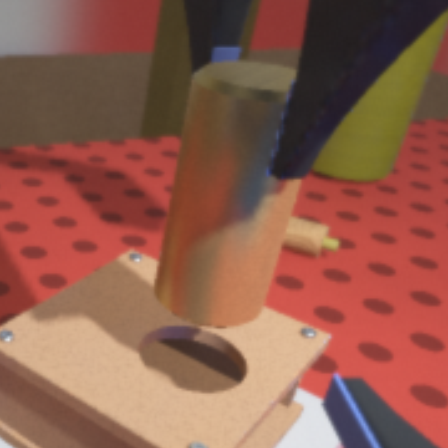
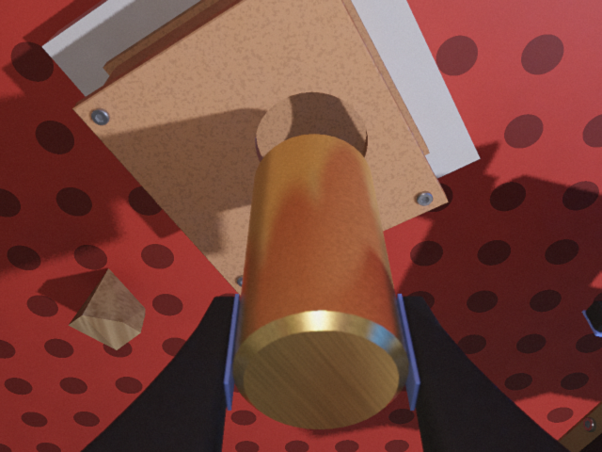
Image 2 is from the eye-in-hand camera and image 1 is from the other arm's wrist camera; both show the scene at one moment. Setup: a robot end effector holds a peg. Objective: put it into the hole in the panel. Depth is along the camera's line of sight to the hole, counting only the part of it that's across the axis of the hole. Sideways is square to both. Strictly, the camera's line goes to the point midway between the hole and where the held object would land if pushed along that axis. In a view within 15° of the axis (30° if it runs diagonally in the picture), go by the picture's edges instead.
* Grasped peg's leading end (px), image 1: (205, 301)
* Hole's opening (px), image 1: (192, 357)
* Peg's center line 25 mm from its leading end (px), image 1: (225, 220)
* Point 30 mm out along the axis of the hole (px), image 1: (213, 270)
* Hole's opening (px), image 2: (311, 144)
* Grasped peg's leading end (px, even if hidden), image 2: (313, 182)
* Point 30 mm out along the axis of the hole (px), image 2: (313, 205)
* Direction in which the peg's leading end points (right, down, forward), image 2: [0.00, -0.59, 0.81]
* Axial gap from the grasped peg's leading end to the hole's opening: 19.9 mm
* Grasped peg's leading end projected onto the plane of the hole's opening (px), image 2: (311, 144)
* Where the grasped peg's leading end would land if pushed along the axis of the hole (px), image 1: (192, 357)
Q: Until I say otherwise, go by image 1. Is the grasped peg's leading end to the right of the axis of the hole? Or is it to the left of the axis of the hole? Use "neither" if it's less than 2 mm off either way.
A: neither
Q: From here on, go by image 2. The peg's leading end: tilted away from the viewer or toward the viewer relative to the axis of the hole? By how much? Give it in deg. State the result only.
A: 0°
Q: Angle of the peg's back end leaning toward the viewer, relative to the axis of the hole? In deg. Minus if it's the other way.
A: 0
